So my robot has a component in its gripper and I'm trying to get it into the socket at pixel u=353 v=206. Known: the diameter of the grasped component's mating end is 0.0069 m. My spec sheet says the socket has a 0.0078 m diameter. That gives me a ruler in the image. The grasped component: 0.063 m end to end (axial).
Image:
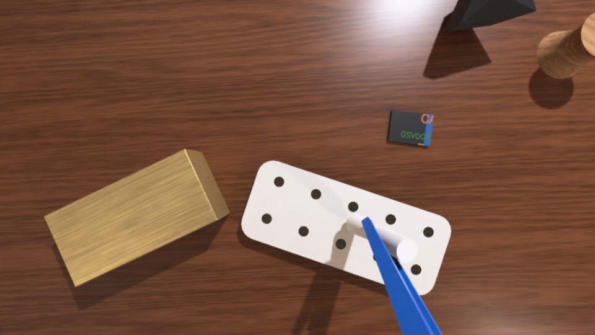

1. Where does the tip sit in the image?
x=350, y=221

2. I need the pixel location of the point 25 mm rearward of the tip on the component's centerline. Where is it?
x=367, y=230

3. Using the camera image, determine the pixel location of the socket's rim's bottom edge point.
x=353, y=212

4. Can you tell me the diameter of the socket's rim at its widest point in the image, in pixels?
11

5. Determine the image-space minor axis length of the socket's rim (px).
11

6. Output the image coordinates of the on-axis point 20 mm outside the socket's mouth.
x=359, y=211

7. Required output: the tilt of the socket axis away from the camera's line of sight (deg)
14

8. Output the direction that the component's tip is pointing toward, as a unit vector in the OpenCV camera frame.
[-0.22, -0.01, 0.97]

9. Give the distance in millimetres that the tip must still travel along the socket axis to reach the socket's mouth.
Can't tell exactly when looking along the axis: roughly 2 to 22 mm. A look from the side would help.

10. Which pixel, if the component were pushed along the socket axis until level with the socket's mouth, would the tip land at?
x=349, y=220

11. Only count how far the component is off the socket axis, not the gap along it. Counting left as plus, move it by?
-2.8 mm

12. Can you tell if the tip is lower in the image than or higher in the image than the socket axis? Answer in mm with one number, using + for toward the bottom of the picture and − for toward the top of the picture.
10.0

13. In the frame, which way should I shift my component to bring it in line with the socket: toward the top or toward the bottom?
top

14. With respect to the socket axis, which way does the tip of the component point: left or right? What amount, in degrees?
14° left

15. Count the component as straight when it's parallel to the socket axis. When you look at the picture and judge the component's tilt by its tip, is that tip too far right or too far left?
The tip is too far left.
